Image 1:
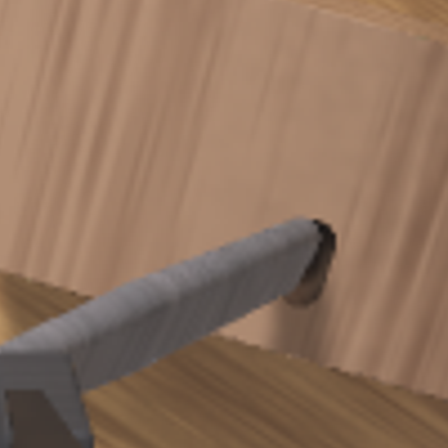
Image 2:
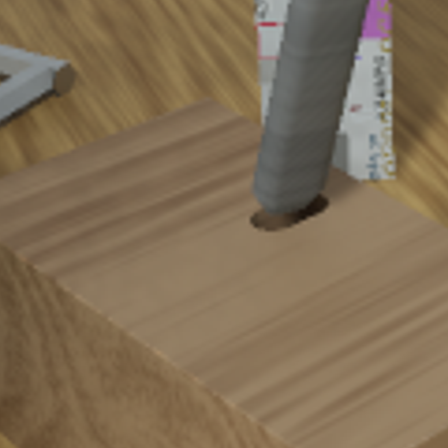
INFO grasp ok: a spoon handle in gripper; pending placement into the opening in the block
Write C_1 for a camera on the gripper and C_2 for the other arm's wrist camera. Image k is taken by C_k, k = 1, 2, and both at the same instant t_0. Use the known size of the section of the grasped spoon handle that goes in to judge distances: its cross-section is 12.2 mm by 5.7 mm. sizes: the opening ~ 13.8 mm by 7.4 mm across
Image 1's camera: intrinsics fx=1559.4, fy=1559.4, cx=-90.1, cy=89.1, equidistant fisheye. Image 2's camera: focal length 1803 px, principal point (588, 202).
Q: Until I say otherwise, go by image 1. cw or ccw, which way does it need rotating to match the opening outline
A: ccw
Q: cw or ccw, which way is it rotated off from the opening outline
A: cw
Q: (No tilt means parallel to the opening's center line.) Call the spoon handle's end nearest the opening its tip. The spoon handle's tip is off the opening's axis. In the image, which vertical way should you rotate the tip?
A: Up
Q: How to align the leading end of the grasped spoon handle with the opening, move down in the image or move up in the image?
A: Down
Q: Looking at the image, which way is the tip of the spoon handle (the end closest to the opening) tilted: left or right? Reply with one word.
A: right
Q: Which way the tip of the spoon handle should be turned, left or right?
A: It should be turned to the left.
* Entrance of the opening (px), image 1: (306, 263)
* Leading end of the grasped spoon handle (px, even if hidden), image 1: (299, 251)
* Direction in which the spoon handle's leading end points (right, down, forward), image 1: [0.53, -0.05, 0.85]
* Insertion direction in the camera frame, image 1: [0.25, -0.13, 0.96]
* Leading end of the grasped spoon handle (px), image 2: (285, 204)
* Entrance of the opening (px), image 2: (290, 211)
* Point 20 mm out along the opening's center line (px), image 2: (283, 99)
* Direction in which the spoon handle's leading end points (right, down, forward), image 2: [-0.26, 0.71, 0.66]
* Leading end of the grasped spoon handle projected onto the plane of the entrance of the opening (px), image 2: (286, 219)
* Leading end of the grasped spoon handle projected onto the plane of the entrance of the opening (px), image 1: (299, 247)
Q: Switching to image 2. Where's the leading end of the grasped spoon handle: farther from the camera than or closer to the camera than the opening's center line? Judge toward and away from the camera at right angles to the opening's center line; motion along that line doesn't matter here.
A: Closer
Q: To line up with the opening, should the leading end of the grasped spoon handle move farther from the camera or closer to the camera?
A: Farther
